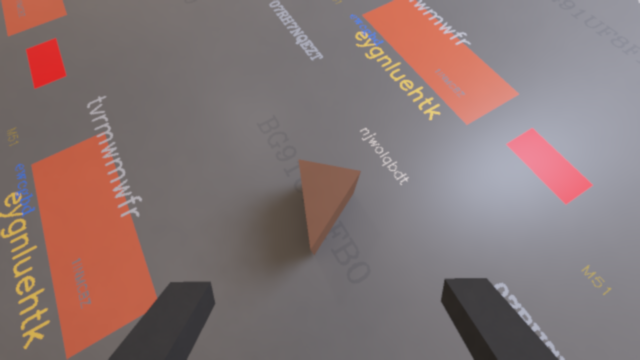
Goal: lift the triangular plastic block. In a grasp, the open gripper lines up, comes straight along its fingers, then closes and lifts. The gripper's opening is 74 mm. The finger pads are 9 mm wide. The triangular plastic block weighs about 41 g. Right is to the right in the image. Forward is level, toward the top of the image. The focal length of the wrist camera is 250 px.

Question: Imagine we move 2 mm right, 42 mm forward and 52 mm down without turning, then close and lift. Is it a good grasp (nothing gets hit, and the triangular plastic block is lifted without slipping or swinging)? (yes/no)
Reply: no

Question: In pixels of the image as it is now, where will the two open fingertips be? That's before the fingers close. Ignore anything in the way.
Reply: (266, 205) and (393, 203)
